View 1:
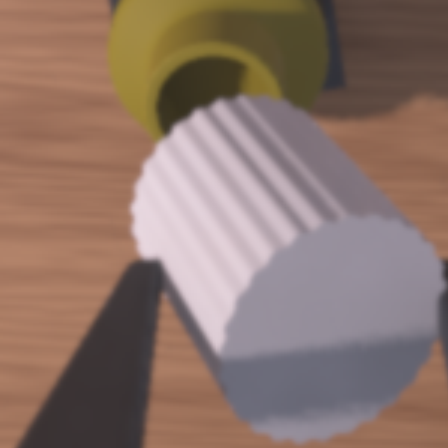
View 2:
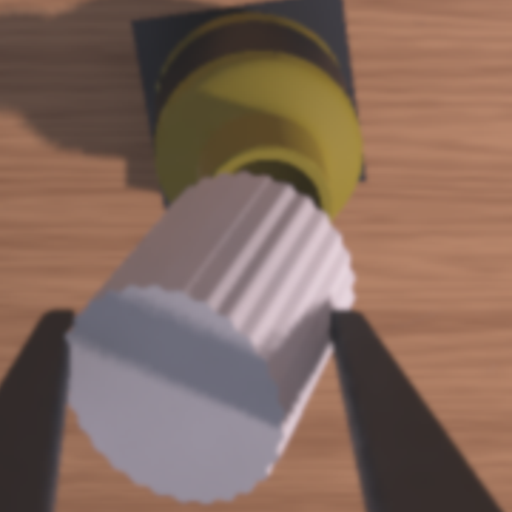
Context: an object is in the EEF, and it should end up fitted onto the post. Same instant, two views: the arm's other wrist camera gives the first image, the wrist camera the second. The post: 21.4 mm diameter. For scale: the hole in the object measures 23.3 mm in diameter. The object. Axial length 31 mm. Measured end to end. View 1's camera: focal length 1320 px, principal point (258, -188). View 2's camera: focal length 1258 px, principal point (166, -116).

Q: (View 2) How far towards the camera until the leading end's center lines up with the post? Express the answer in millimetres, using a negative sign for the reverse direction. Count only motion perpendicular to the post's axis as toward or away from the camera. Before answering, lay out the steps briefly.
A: View 2: leading end at (254, 266), post at (267, 209)
View 1: leading end at (234, 194), post at (214, 109)
Let g be the gap along the axis, d the offset away from view 2's camera, and s the offset to the right in view 2
s ≈ -3.0 mm
In view 2 it looks 7.6 mm out along the axis: 0.49 g + 0.87 d + 0.01 s = 7.6
In view 1 it looks 11.0 mm out along the axis: 0.46 g - 0.87 d + 0.19 s = 11.0
Solving: g = 20.2 mm, d = -2.6 mm
Final answer: -2.6
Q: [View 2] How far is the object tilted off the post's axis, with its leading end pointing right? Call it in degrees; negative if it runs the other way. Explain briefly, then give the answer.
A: Leading end at (254, 266)
30 mm back along its center line: (172, 390)
If it were straight, that would be at (271, 405)
The difference has a component of 96.6 px left
At about 8.3 px/mm, that's 96.6 / 8.3 = 11.6 mm
Its tail end leans asin(11.6 / 30) = 23° that way, so its leading end points right
Final answer: 23
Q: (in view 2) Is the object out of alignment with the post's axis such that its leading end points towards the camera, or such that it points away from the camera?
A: Away
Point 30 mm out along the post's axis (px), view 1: (206, 220)
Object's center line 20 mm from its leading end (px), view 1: (296, 276)
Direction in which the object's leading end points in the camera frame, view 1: [-0.39, -0.24, 0.89]
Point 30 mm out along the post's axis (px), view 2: (284, 321)
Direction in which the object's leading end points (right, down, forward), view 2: [0.39, -0.23, 0.89]
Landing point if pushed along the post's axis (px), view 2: (246, 196)
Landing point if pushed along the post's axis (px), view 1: (236, 122)
